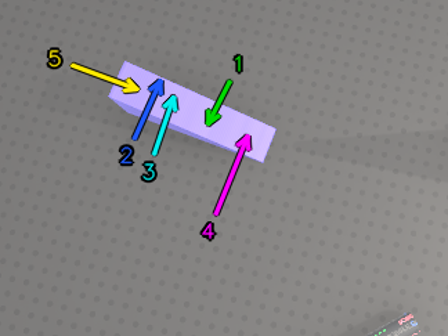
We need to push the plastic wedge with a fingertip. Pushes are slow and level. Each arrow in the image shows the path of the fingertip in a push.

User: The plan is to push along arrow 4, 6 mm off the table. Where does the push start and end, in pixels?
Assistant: From (216, 213) to (247, 136)

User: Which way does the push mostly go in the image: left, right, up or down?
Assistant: up

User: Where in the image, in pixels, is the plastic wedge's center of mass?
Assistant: (178, 108)

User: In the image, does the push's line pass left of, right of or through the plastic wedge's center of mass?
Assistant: Right of it

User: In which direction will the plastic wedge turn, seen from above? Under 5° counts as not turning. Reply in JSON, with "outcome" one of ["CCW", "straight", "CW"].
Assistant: {"outcome": "CCW"}
